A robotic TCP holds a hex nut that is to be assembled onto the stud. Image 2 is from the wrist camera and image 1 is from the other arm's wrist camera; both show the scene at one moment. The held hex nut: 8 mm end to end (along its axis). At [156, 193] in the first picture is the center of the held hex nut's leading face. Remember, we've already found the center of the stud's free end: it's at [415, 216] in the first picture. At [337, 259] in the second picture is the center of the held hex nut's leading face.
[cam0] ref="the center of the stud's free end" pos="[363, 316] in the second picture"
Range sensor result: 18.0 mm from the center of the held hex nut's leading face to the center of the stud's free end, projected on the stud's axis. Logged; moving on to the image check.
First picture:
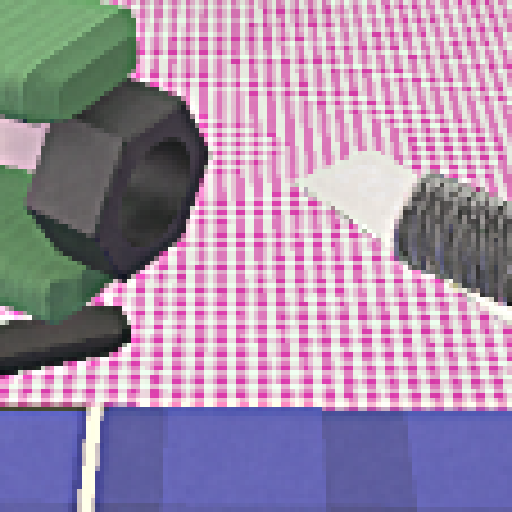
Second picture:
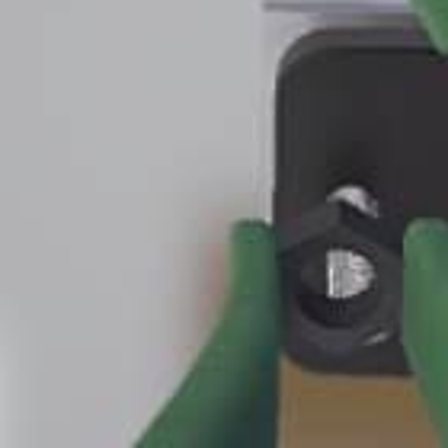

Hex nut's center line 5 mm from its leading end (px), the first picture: [114, 174]
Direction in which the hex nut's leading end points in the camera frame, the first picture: [0.78, 0.40, -0.48]
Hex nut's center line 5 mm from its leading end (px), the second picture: [337, 277]
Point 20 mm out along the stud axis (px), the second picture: [373, 391]
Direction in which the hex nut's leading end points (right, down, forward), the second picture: [0.09, -0.29, 0.95]
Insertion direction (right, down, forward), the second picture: [0.06, -0.29, 0.96]
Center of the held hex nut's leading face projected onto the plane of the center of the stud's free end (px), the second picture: [332, 204]
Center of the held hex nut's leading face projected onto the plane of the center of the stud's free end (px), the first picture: [317, 258]

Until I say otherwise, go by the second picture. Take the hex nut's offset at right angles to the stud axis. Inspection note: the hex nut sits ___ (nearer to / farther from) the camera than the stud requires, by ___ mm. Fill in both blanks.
Nearer to, 18.9 mm

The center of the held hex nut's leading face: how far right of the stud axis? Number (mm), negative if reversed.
-2.9

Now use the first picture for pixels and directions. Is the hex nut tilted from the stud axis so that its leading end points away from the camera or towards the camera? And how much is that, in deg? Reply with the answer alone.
Away, 1 deg

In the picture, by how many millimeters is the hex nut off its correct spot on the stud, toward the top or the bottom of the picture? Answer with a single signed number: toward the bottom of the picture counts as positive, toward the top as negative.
+7.0 mm

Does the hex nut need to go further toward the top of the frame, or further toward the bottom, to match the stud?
Further toward the top
